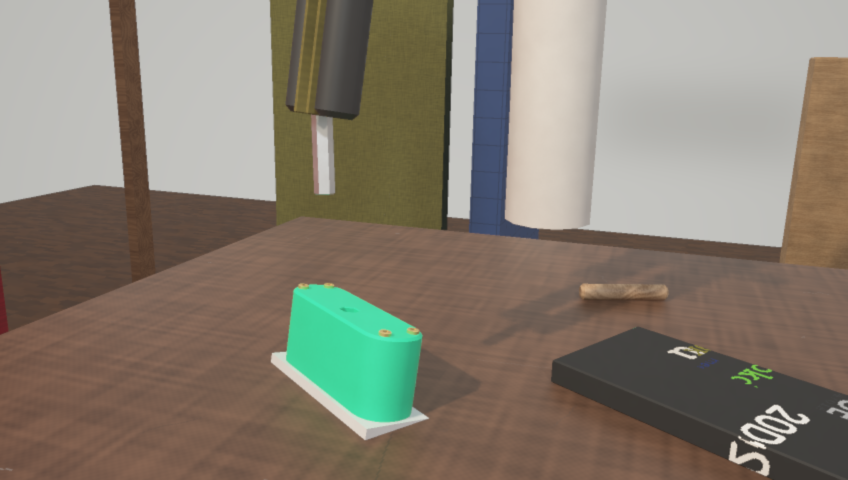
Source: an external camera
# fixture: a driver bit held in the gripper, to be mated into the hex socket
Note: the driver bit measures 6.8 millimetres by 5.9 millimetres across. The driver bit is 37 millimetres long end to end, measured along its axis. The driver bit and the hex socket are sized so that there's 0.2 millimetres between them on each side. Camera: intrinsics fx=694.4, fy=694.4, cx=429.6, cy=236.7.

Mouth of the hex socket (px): (349, 309)
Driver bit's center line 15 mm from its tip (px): (323, 148)
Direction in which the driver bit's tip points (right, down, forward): [0.02, 0.99, 0.14]
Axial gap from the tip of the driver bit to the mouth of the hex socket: 43.6 mm
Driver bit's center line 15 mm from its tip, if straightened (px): (330, 148)
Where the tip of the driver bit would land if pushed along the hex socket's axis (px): (309, 322)
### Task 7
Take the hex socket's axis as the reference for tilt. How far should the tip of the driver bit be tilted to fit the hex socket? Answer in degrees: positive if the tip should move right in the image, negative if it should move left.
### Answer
-9°
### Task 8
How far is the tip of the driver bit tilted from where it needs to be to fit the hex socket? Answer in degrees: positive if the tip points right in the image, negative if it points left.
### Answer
+9°
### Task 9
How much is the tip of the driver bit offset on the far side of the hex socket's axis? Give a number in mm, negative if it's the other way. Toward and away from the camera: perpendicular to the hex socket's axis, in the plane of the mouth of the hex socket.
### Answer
-21.7
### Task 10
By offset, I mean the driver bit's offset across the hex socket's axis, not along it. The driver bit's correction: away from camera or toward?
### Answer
Away from the camera.
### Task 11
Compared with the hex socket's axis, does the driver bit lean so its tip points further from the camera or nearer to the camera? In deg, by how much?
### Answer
2° nearer
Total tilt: 9°
